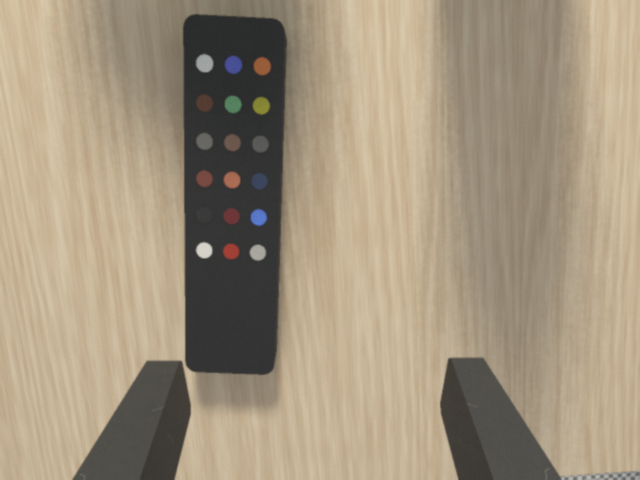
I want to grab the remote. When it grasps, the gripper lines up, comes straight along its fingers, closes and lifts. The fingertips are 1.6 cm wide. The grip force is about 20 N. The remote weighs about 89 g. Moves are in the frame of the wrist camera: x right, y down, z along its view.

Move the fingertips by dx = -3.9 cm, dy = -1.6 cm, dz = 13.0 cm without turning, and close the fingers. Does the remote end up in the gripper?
Yes.

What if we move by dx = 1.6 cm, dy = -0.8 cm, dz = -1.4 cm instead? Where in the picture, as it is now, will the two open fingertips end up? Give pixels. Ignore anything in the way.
(258, 364) and (555, 361)
